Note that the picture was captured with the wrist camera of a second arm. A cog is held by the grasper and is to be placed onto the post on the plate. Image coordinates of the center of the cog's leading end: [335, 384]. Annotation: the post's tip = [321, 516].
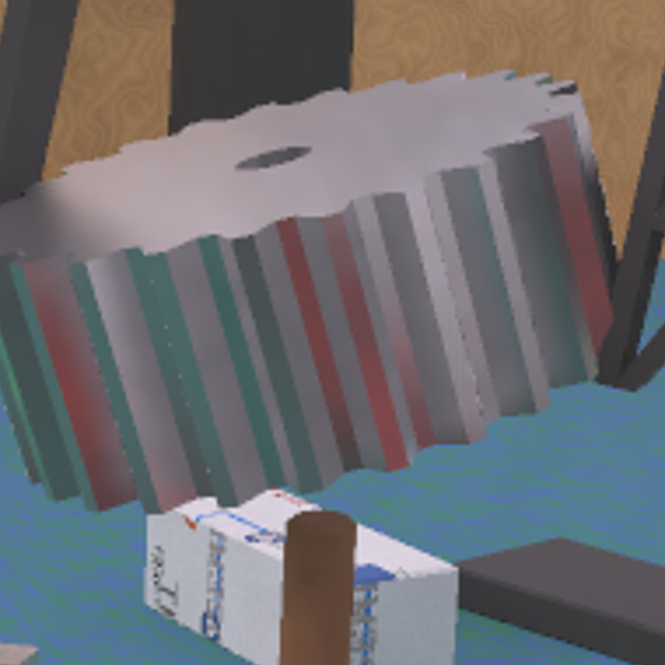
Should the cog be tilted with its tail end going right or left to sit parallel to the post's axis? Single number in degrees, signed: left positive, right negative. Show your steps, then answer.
Lower end at [335, 384]
20 mm back along its center line: [275, 167]
If it were straight, that would be at [346, 157]
The difference has a component of 69.7 px left
At about 11.92 px/mm, that's 69.7 / 11.92 = 5.8 mm
Its tail end leans asin(5.8 / 20) = 17° that way, so its lower end points right
=> -17
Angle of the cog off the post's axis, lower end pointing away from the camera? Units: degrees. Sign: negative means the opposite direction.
+6
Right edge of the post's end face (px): [349, 517]
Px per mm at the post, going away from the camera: 2.9
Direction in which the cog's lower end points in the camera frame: [0.19, 0.93, 0.31]
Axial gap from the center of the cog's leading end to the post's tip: 11.6 mm
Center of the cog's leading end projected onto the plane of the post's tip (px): [328, 513]
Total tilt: 18°
